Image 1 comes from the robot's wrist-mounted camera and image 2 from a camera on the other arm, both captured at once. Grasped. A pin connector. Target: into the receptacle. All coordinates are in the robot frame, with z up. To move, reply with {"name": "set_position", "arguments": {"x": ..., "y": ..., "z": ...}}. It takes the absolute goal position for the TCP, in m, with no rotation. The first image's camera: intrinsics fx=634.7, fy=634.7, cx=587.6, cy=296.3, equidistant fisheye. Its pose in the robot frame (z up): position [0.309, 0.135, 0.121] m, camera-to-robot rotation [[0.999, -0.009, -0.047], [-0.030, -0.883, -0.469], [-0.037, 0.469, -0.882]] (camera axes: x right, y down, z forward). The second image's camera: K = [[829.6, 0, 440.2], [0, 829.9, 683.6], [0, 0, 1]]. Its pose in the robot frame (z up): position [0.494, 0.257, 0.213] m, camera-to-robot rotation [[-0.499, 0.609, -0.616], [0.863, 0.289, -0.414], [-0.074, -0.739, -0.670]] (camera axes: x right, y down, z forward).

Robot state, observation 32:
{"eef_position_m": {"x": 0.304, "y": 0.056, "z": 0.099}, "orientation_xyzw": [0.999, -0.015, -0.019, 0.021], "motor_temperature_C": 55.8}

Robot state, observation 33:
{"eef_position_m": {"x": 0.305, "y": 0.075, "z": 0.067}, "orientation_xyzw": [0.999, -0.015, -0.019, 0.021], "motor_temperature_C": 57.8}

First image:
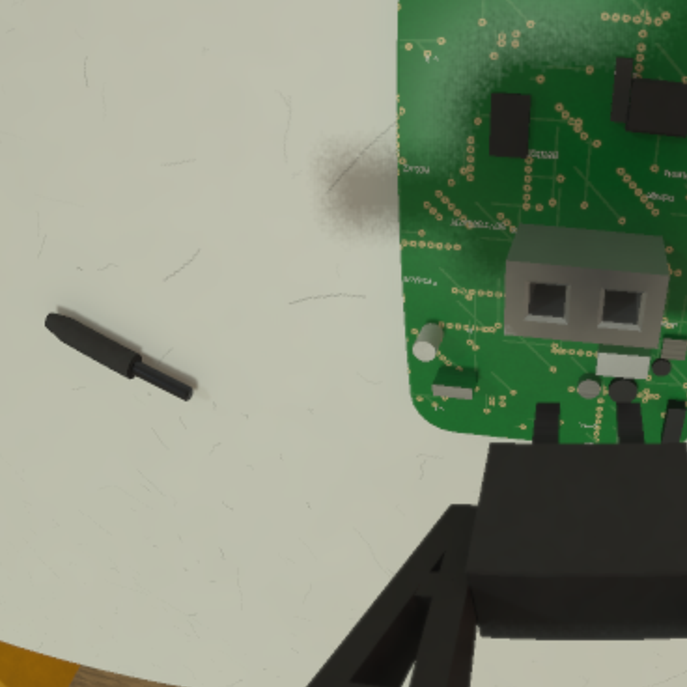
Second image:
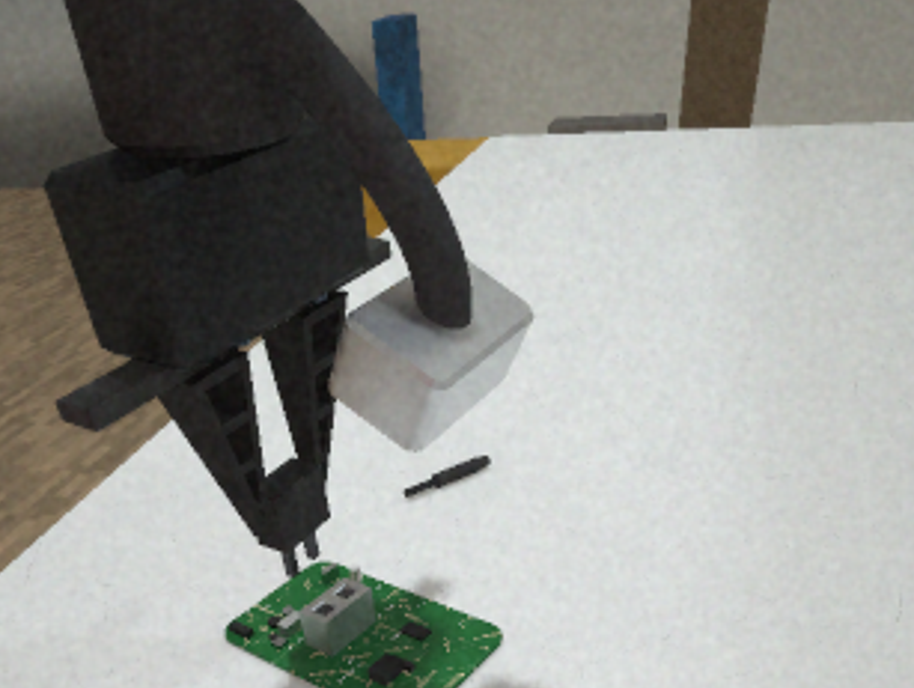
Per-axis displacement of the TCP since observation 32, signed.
{"x": 0.001, "y": 0.019, "z": -0.032}
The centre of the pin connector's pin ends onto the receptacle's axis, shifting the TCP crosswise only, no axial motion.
{"name": "set_position", "arguments": {"x": 0.304, "y": 0.086, "z": 0.067}}
